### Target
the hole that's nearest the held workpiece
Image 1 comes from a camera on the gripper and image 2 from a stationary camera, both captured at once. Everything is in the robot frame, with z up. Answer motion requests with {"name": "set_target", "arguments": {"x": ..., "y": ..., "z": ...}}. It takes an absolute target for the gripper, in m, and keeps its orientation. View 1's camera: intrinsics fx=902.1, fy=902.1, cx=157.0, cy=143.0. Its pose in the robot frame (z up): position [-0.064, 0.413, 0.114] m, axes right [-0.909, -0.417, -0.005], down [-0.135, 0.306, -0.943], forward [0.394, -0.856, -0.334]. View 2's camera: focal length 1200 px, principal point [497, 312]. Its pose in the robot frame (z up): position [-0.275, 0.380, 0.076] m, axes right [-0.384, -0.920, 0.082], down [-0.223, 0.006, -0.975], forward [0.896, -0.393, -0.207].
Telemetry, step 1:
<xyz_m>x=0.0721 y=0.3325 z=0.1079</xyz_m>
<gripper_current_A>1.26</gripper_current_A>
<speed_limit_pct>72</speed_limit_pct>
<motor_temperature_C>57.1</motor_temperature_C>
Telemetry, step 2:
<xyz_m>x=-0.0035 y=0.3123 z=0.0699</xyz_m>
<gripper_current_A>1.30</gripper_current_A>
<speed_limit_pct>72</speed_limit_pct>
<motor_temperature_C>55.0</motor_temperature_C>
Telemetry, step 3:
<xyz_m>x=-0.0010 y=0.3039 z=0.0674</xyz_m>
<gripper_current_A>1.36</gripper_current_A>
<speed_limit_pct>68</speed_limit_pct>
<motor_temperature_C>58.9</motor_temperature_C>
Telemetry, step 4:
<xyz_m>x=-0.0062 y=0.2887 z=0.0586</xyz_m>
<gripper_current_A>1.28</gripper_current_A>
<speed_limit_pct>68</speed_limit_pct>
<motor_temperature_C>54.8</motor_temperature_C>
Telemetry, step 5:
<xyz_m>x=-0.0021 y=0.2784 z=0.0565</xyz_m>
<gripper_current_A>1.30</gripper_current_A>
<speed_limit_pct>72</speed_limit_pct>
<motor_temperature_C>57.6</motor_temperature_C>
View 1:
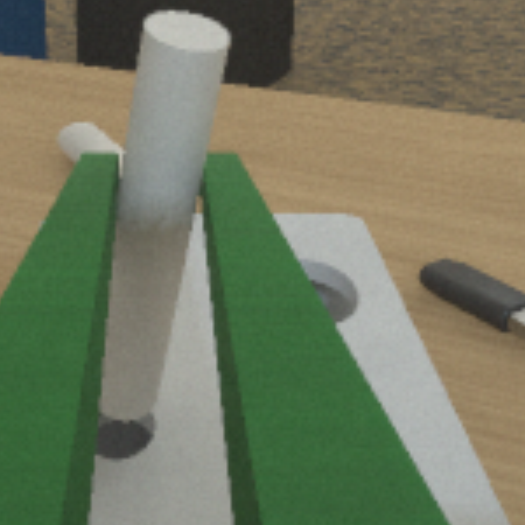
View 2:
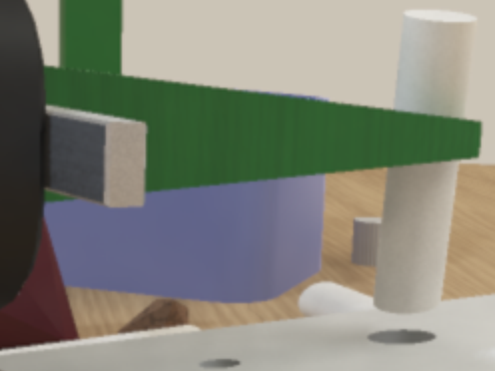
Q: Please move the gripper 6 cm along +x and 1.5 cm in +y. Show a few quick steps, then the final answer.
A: Now at x=-0.0021 y=0.2784 z=0.0565
Move by x=0.0600 y=0.0150 z=0.0000
x: -0.0021 + 0.0600 = 0.0579
y: 0.2784 + 0.0150 = 0.2934
z: 0.0565 + 0.0000 = 0.0565
So: {"name": "set_target", "arguments": {"x": 0.0579, "y": 0.2934, "z": 0.0565}}
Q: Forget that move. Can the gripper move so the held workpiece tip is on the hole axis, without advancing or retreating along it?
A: {"name": "set_target", "arguments": {"x": -0.0012, "y": 0.2788, "z": 0.0565}}
